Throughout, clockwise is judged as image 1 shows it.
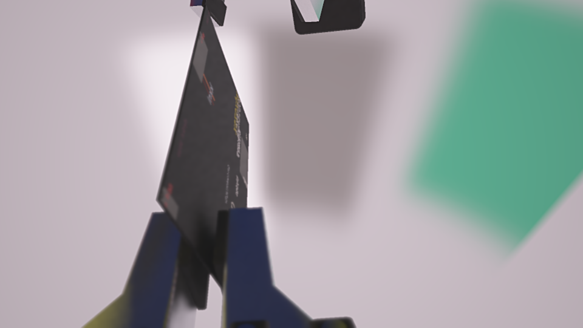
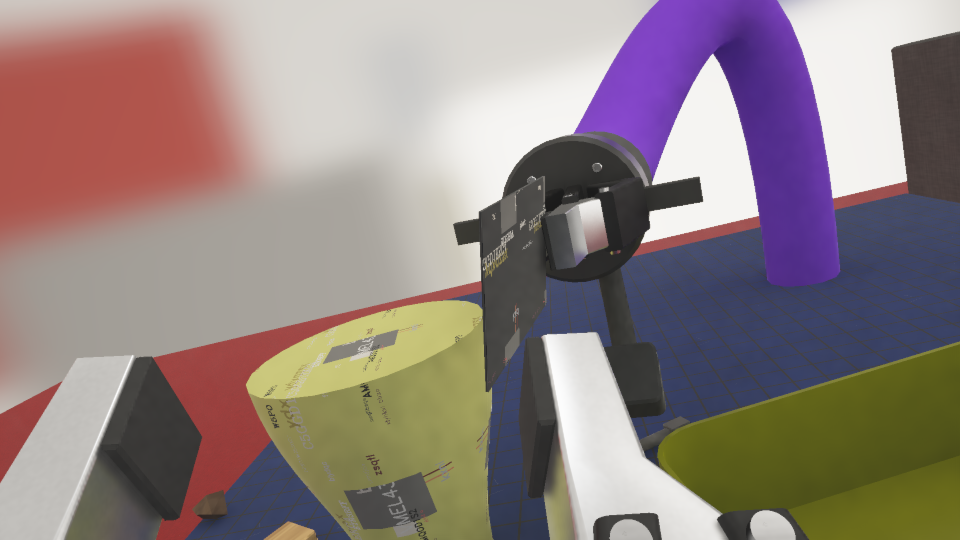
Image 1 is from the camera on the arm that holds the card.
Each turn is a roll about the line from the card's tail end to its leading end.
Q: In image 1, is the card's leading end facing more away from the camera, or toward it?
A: Away
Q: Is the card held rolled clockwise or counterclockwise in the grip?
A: Counterclockwise
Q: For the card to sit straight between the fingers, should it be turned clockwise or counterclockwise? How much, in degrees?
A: 11° clockwise
